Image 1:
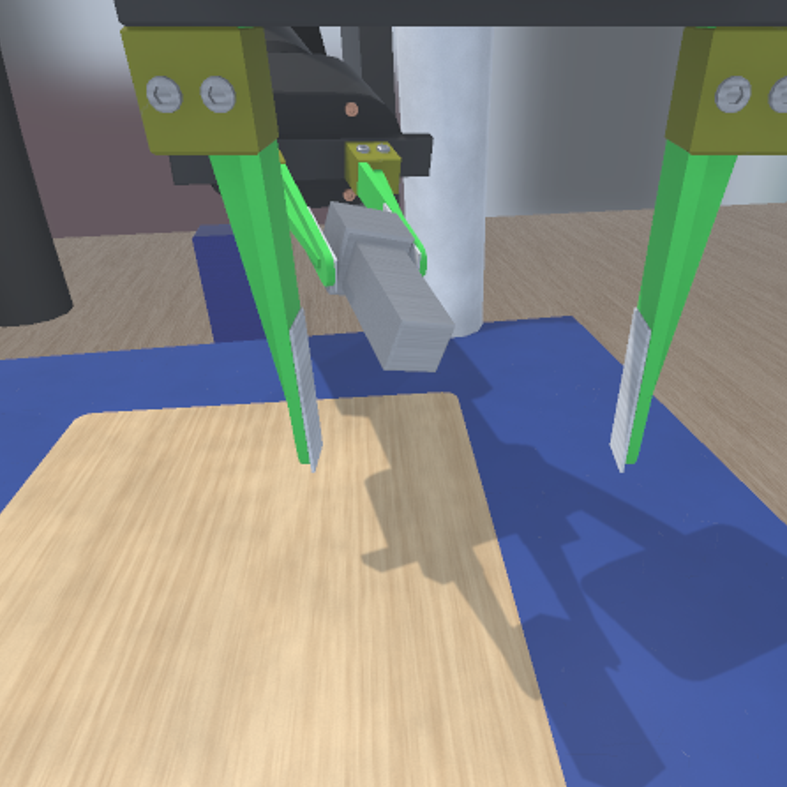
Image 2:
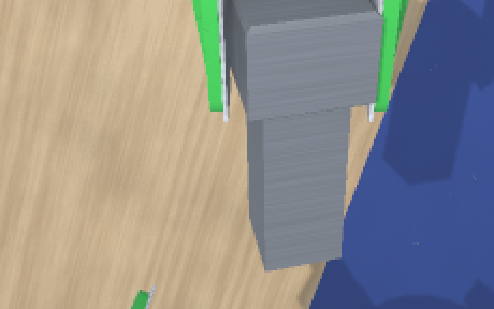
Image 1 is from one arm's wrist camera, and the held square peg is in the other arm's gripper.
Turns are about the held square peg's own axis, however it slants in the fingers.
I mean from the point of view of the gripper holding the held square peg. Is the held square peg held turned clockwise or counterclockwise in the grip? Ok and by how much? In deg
counterclockwise, 13°
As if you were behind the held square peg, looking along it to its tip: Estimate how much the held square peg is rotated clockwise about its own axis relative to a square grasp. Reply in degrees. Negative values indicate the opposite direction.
-13
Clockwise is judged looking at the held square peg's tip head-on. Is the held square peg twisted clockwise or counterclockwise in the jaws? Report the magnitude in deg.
clockwise, 13°
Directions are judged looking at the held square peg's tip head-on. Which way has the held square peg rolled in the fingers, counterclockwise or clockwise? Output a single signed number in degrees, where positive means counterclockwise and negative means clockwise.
-13
